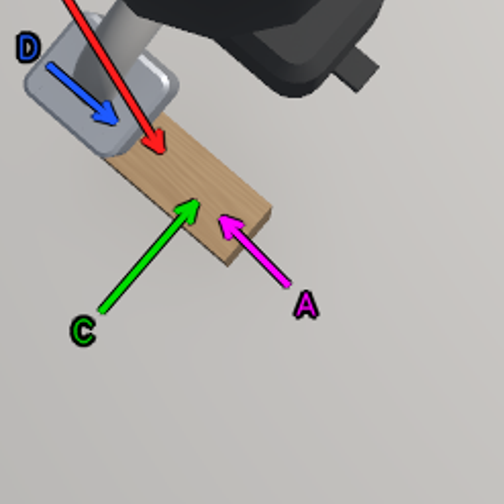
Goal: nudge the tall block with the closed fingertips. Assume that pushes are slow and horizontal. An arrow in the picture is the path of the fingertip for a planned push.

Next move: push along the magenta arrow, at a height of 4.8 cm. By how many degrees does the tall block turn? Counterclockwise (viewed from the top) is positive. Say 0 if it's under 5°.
0
